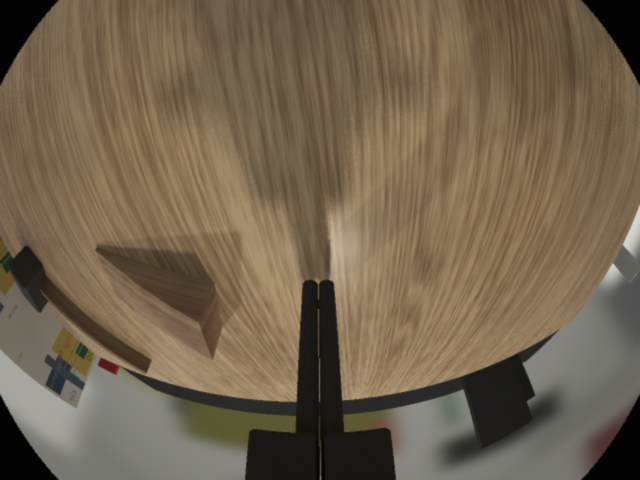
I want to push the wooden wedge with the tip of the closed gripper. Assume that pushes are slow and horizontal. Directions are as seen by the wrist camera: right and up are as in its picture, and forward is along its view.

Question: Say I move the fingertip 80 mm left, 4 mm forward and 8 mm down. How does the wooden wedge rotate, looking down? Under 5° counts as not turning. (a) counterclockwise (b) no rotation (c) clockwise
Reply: a
